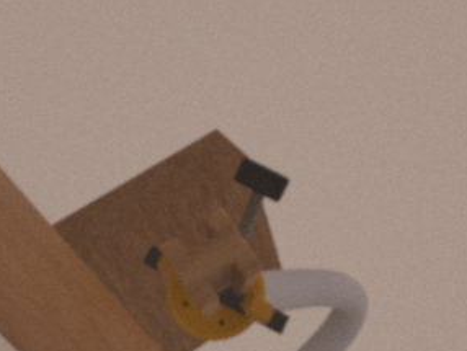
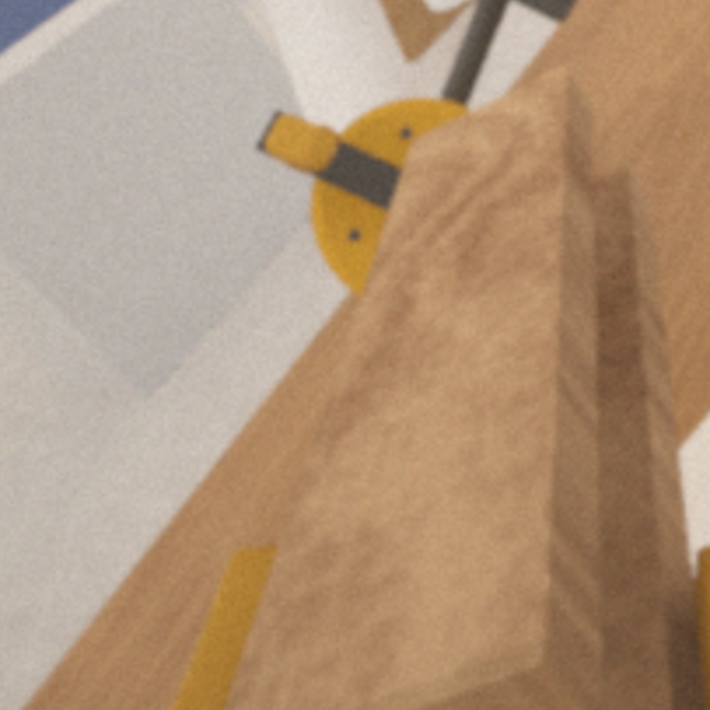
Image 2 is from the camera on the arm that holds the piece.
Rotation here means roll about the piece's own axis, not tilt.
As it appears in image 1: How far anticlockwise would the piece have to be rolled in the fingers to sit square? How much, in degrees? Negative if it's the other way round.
28
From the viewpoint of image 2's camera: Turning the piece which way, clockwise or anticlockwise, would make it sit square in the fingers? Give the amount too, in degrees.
28° clockwise
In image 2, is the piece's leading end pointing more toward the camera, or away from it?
away
